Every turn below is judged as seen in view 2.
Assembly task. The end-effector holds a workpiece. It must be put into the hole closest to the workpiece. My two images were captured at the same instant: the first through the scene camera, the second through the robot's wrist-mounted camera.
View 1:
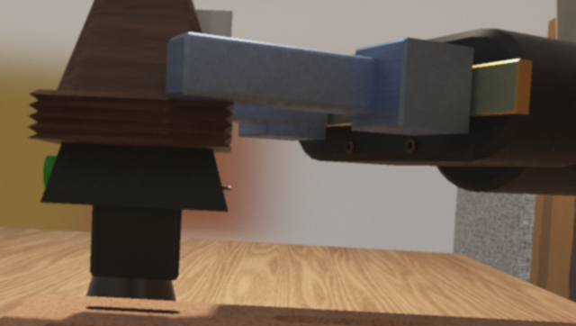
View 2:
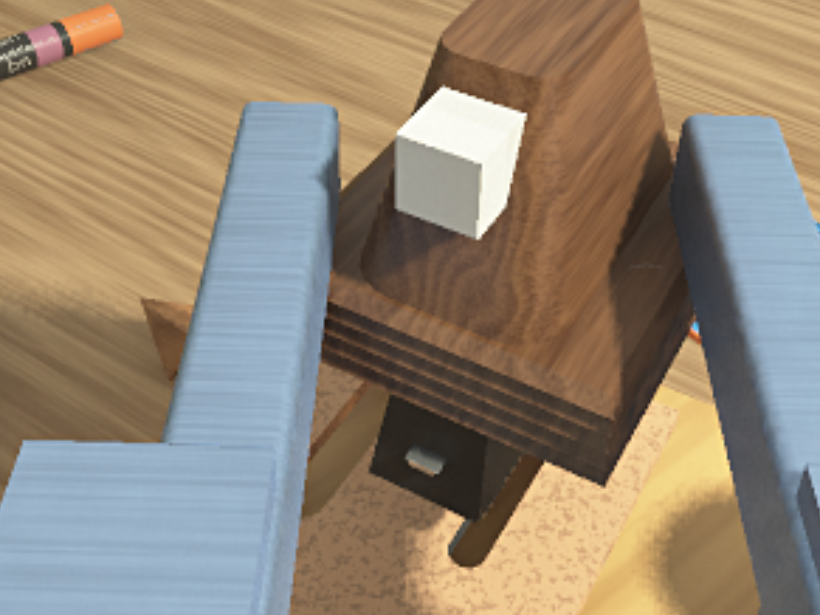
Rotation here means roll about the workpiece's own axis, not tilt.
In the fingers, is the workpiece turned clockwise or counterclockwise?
Clockwise
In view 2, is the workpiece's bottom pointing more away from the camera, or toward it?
Away
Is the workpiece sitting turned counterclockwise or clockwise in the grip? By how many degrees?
Clockwise, 28 deg
